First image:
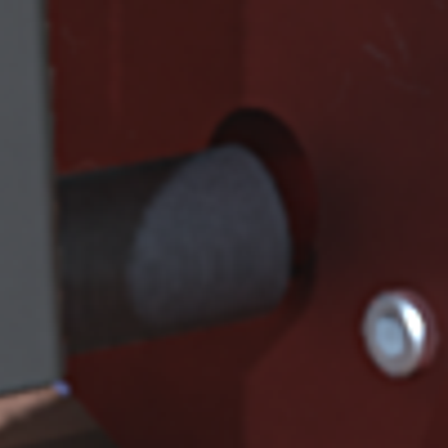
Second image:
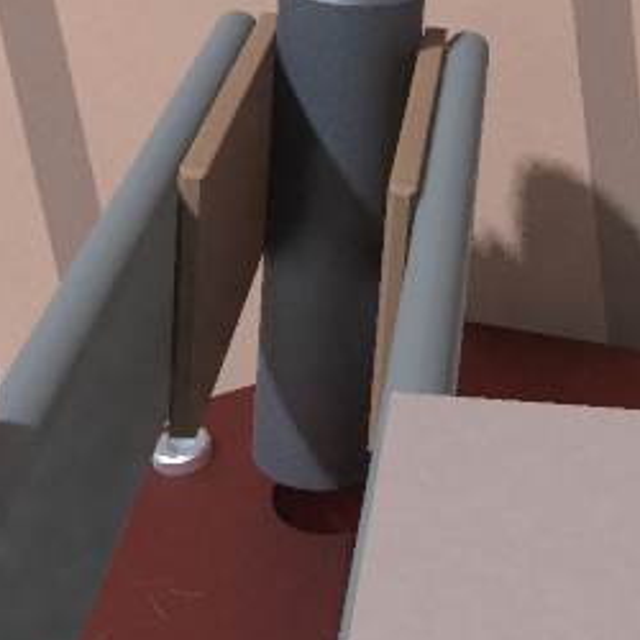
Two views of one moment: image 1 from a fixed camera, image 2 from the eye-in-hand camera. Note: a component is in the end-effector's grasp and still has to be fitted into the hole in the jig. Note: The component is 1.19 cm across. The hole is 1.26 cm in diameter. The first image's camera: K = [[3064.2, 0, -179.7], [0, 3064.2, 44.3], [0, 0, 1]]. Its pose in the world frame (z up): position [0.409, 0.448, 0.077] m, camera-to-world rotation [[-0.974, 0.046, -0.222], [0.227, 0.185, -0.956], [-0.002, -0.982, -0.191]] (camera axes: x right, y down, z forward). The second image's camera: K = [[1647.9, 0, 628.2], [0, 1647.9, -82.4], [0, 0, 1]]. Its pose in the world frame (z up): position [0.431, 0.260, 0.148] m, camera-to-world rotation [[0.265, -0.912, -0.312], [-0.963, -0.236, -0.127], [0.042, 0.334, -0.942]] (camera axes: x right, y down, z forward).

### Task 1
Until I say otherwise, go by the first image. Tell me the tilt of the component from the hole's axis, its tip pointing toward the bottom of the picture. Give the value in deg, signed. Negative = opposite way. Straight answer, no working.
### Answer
-1
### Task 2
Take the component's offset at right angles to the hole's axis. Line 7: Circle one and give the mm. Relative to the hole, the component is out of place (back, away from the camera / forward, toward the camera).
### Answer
Forward, toward the camera, 1.5 mm
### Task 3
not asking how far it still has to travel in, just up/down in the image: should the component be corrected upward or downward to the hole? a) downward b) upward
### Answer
b
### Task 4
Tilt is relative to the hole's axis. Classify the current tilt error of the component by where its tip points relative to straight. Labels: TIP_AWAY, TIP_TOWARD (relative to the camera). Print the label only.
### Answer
TIP_TOWARD
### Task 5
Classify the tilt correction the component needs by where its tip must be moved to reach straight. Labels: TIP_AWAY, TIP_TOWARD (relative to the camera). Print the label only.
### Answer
TIP_AWAY
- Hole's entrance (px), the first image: [258, 196]
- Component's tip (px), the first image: [251, 230]
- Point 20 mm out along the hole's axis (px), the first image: [21, 235]
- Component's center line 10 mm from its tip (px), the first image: [121, 254]
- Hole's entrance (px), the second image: [343, 486]
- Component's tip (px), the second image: [320, 455]
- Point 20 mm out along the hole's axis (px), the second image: [317, 291]
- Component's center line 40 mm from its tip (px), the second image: [349, 33]
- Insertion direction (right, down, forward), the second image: [0.05, 0.94, 0.34]
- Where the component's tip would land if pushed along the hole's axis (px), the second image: [322, 475]
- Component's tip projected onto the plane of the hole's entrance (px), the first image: [277, 226]
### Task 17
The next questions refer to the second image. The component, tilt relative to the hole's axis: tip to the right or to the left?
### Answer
Left
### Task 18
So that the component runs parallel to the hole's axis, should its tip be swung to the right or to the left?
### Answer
Right
